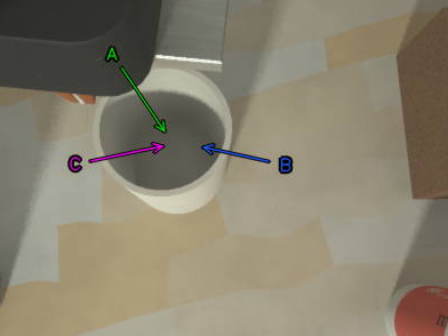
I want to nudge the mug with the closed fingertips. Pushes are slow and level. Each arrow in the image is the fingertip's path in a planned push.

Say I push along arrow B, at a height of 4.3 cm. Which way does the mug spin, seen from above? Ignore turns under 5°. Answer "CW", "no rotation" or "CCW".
no rotation
